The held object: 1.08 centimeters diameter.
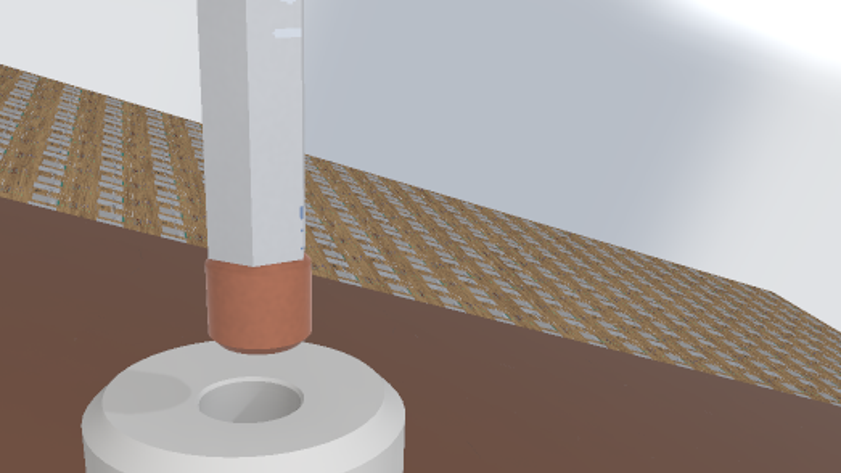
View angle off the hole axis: 65 degrees
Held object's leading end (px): [260, 338]
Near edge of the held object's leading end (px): [261, 354]
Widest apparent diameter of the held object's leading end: 84 px
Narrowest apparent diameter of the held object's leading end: 30 px
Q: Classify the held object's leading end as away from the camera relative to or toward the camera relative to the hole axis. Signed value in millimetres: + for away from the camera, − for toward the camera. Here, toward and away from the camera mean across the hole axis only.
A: -3.0
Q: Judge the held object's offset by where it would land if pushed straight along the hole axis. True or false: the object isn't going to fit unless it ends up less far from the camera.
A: False
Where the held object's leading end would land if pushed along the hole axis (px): [262, 409]
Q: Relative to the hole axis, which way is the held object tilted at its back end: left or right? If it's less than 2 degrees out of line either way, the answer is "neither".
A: neither
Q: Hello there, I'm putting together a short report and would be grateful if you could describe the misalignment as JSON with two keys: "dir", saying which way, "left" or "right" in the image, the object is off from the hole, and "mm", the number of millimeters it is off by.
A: {"dir": "right", "mm": 1.3}
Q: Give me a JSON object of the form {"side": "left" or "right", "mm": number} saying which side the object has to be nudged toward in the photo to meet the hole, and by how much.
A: {"side": "left", "mm": 1.3}
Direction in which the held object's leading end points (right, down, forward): [0.00, 0.94, 0.34]
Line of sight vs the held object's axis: 69 degrees
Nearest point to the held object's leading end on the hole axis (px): [247, 329]
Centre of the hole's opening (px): [249, 398]
